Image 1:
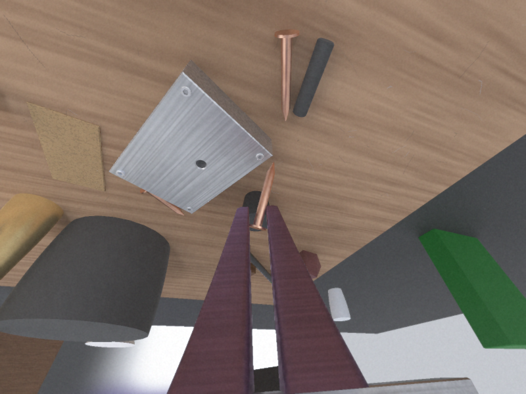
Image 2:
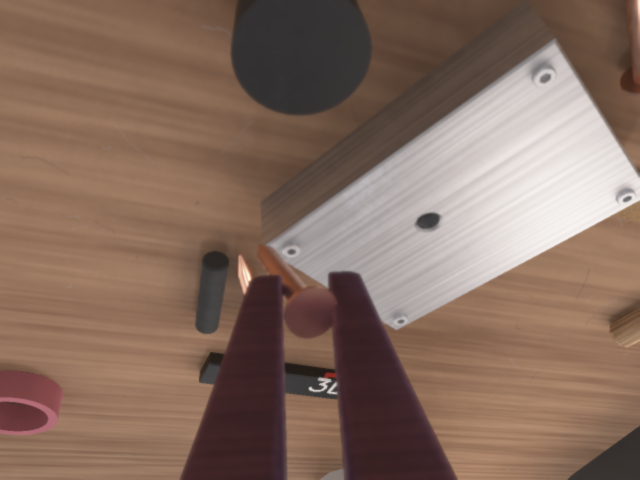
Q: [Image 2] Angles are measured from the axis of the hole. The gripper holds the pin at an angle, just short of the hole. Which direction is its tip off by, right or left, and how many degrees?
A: Left, 19 degrees

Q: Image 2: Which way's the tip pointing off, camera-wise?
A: Away from the camera.

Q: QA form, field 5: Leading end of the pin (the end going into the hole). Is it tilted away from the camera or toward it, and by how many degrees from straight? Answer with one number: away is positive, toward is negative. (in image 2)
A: 25°

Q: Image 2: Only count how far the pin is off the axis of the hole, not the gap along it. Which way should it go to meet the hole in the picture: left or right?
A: Right
